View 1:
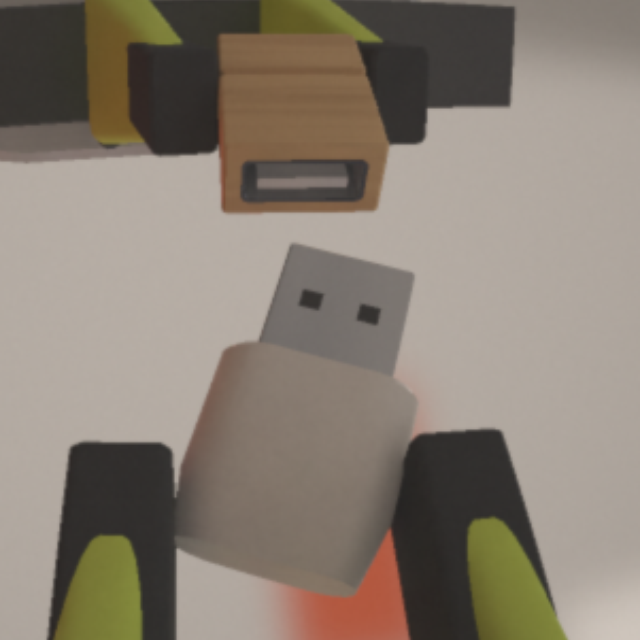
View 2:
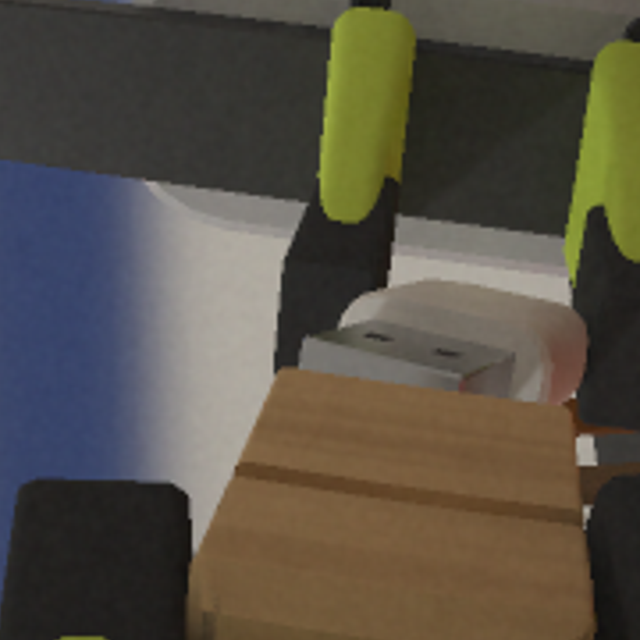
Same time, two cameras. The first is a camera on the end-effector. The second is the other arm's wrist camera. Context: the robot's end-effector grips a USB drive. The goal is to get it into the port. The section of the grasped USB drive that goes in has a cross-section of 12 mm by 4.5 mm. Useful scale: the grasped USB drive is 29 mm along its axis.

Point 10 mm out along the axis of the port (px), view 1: (315, 249)
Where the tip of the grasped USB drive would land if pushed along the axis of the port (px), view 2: (357, 464)
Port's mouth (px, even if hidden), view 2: (414, 459)
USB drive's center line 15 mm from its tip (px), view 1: (311, 410)
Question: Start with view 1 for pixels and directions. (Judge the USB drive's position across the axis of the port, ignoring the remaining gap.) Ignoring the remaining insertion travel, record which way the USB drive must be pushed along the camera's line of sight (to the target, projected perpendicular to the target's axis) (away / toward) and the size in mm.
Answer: Toward, 1.6 mm
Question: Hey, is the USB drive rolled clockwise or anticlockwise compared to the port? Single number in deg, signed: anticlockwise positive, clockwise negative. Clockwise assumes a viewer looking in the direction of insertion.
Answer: 0
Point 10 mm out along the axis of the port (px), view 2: (424, 394)
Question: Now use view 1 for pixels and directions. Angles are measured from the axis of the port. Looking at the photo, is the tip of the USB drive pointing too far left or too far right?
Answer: It's pointing too far right.
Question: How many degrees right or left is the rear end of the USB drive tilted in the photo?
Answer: 21° left.
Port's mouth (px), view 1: (304, 181)
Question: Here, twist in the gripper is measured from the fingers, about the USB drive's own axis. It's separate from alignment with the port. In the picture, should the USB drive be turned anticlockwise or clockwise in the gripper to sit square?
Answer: clockwise
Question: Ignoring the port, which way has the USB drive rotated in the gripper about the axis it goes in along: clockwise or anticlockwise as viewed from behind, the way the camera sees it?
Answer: anticlockwise
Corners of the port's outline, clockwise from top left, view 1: (246, 163), (364, 163), (359, 197), (244, 199)
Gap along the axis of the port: 11.8 mm
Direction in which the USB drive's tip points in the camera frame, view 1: [0.32, -0.77, 0.55]
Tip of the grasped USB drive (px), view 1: (350, 269)
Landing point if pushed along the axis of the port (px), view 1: (334, 187)
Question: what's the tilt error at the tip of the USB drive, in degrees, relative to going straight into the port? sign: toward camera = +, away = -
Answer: +5°
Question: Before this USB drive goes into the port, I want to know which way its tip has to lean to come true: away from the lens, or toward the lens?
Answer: Away from the lens
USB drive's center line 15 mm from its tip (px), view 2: (451, 357)
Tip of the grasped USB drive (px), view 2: (375, 388)
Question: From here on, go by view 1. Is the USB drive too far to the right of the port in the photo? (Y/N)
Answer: Y
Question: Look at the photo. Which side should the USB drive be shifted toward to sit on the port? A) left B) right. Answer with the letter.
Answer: A
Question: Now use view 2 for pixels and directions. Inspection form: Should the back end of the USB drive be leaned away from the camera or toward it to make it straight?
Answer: The back end should be leaned 9° toward the camera.
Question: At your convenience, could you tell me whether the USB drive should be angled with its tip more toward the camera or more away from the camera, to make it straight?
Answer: Away
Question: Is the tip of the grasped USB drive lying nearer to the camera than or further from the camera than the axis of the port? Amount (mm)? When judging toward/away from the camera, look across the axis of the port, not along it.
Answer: Further, 1.0 mm
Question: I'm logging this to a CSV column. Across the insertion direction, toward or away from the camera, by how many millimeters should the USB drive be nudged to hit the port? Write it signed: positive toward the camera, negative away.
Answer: 1.0
